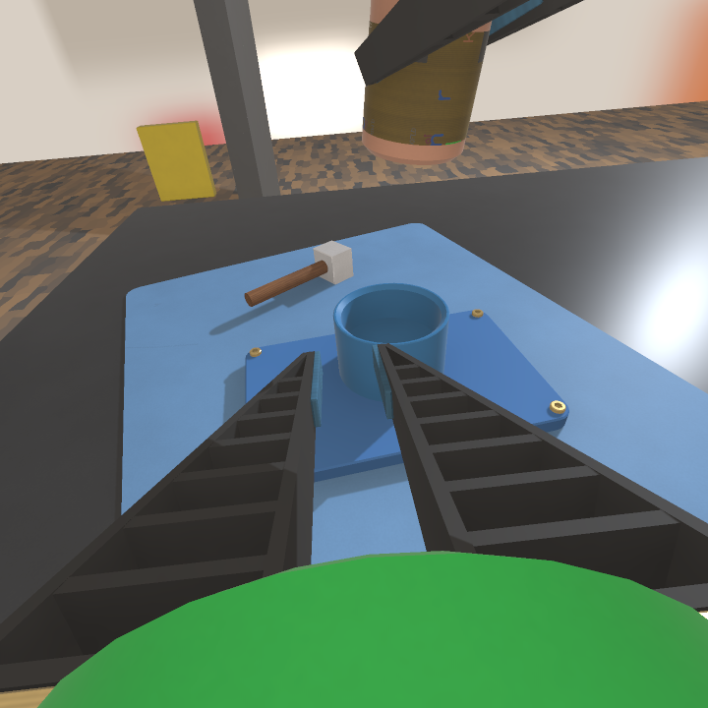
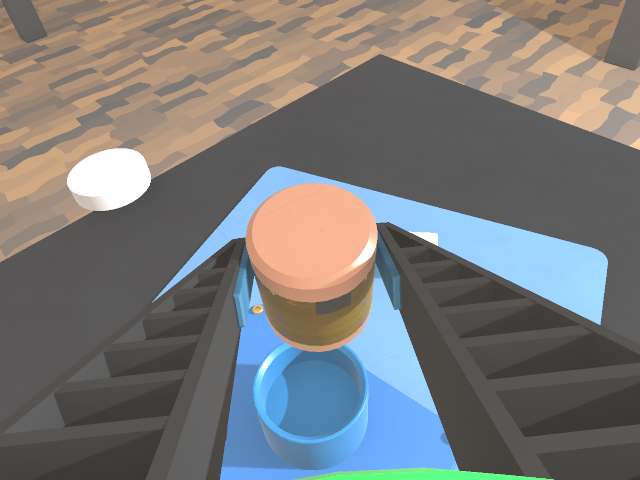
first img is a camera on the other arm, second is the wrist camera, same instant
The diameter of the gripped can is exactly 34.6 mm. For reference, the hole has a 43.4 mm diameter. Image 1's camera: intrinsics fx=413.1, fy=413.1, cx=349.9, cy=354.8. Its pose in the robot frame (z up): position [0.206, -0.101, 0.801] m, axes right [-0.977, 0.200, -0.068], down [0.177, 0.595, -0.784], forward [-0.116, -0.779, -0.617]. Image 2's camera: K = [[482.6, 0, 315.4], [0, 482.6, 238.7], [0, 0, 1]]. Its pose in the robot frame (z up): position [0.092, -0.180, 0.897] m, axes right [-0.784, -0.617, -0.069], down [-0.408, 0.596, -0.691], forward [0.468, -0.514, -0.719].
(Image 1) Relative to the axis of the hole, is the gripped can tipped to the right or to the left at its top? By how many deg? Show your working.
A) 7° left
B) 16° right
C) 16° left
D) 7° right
Lower end at (411, 149)
20 mm back along its center line: (421, 81)
If it were straight, that would be at (412, 80)
The difference has a component of 8.3 px to the right
At about 3.24 px/mm, that's 8.3 / 3.24 = 2.6 mm
Its top leans asin(2.6 / 20) = 7° that way, so its lower end points to the left
Answer: D

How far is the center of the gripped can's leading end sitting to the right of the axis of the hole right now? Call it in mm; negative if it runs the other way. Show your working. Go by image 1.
Lower end at (411, 149), hole at (390, 310)
Gap along the axis ≈ 62.3 mm
Pushed straight in, it lands at (408, 305)
Its miss has a component of 17.5 px to the right
Scale that way ≈ 2.32 px/mm
Offset = 17.5 / 2.32 = 7.5 mm
Answer: 7.5

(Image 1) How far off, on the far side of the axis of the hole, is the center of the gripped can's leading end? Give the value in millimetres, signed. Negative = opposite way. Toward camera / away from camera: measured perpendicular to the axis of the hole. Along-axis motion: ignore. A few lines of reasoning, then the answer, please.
Image 1: lower end at (411, 149), hole at (390, 310)
Image 2: lower end at (318, 304), hole at (310, 384)
Let g be the gap along the axis, d the offset away from image 1's camera, and s the offset to the right in image 1
s ≈ 7.6 mm
In image 1 it looks 54.8 mm out along the axis: 0.85 g + 0.53 d - 0.01 s = 54.8
In image 2 it looks 7.0 mm across the axis (right is positive): 0.9 d + 0.43 s = 7.0
Solving: g = 62.0 mm, d = 4.1 mm
Answer: 4.1

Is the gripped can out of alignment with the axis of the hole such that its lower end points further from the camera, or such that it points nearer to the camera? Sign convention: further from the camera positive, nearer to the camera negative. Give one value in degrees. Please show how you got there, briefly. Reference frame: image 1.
If it were straight, the gripped can would be seen about 78° from end-on
It's seen about 74° from end-on
Its top leans 78 - 74 = 4° nearer to the camera, so its lower end points further from the camera
Answer: 4
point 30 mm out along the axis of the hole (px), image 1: (389, 244)
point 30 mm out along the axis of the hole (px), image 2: (303, 347)
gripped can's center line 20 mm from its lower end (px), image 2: (315, 272)
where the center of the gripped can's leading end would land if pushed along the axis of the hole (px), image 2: (328, 392)
